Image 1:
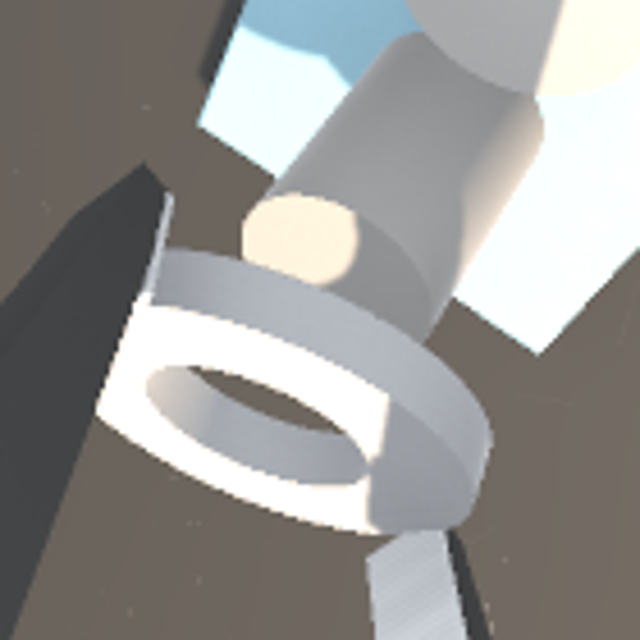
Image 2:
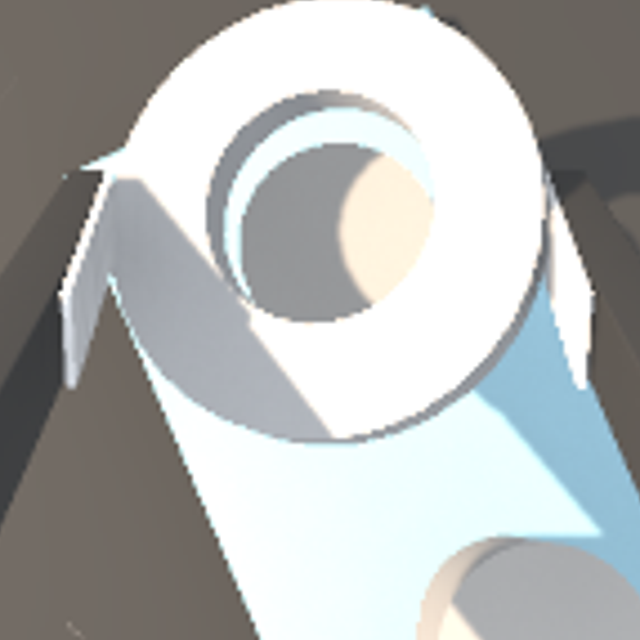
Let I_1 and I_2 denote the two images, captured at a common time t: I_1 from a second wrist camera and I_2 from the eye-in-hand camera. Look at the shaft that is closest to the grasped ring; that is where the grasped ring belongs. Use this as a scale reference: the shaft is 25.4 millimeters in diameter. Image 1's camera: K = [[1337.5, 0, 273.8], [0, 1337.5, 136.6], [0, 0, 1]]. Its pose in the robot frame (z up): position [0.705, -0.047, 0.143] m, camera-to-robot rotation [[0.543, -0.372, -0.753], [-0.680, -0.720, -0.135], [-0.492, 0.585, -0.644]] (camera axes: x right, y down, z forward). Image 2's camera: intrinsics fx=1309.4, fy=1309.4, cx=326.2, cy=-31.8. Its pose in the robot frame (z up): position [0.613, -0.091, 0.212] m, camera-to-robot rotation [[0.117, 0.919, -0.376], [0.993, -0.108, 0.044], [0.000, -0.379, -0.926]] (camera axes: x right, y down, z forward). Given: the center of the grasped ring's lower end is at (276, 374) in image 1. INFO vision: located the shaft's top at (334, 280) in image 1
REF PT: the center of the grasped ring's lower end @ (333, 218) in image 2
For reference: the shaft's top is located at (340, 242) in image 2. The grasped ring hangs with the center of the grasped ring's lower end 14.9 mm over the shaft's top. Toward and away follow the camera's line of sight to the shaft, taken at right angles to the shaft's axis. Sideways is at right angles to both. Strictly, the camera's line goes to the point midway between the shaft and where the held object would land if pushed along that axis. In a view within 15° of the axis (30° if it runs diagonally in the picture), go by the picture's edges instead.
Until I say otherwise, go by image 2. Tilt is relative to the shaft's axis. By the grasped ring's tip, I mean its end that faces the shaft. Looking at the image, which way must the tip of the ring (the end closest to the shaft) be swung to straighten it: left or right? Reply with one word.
left
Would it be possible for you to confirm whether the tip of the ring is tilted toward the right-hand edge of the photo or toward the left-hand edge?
It is tilted toward the right-hand edge.
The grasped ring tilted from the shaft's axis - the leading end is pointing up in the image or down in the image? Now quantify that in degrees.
3 degrees down
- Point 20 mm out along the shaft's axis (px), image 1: (248, 401)
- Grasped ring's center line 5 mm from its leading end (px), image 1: (260, 414)
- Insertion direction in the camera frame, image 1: [0.49, -0.59, 0.64]
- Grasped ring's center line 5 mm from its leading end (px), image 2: (321, 206)
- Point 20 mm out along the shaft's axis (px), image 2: (342, 208)
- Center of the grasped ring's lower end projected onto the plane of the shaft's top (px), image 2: (332, 242)
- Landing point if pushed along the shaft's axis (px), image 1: (338, 286)
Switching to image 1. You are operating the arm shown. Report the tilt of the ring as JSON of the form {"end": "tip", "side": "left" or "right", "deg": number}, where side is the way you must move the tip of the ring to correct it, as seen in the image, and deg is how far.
{"end": "tip", "side": "right", "deg": 12}
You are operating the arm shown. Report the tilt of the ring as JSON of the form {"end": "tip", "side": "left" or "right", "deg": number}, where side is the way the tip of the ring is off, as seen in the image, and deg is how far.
{"end": "tip", "side": "left", "deg": 12}
